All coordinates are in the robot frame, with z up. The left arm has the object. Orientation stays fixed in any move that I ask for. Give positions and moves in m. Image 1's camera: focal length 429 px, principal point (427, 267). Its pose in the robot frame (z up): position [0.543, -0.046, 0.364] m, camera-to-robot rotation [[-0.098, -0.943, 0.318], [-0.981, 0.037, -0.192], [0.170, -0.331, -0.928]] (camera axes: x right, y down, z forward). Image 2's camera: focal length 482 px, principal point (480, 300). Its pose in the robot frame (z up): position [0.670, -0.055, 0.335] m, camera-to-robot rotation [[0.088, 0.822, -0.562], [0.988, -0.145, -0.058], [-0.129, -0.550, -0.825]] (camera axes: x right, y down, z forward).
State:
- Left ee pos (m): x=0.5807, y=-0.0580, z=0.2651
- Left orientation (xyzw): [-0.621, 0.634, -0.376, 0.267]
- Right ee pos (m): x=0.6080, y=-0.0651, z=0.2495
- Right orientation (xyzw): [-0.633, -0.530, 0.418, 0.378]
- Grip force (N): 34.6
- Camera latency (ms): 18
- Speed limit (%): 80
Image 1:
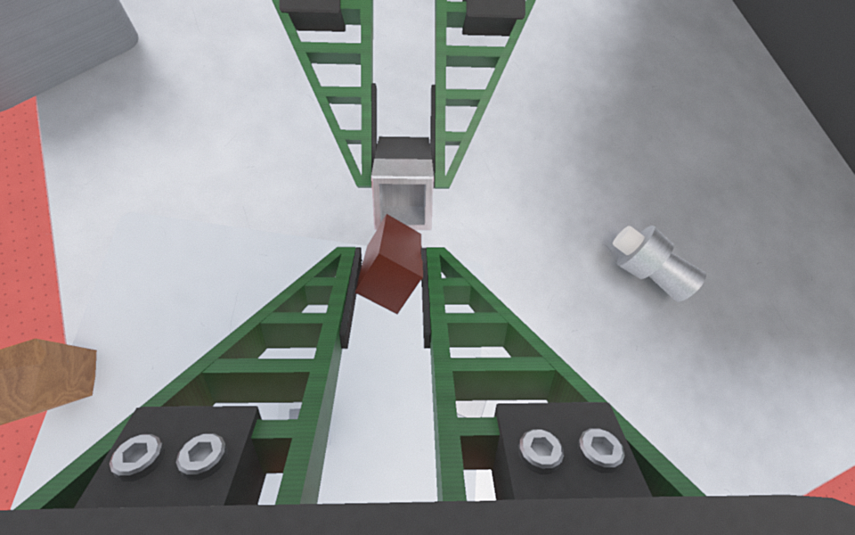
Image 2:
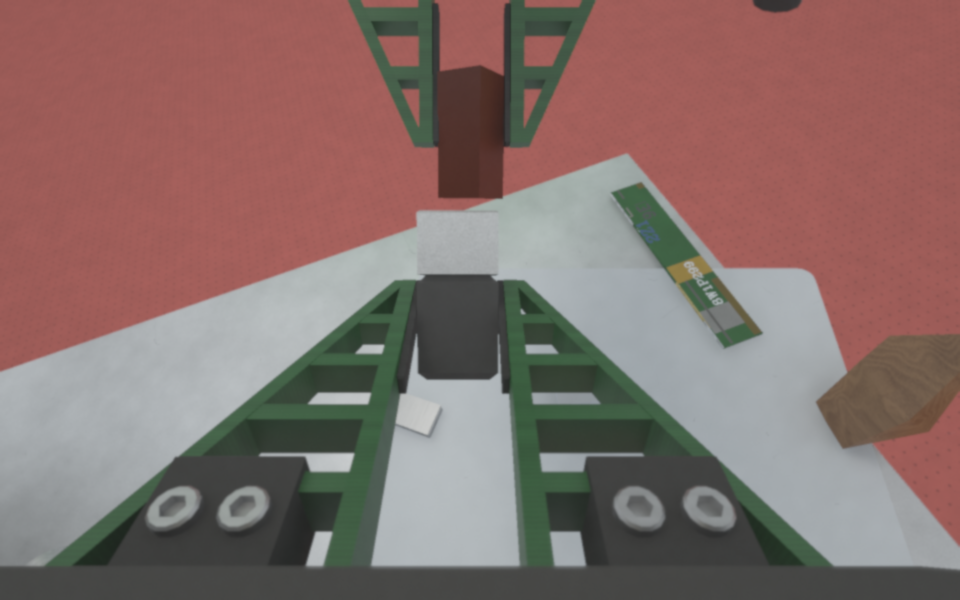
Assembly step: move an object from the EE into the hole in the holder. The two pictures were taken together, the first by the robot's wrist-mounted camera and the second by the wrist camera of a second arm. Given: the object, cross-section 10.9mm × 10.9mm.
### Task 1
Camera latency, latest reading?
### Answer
18 ms
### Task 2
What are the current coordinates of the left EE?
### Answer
x=0.5807, y=-0.0580, z=0.2651
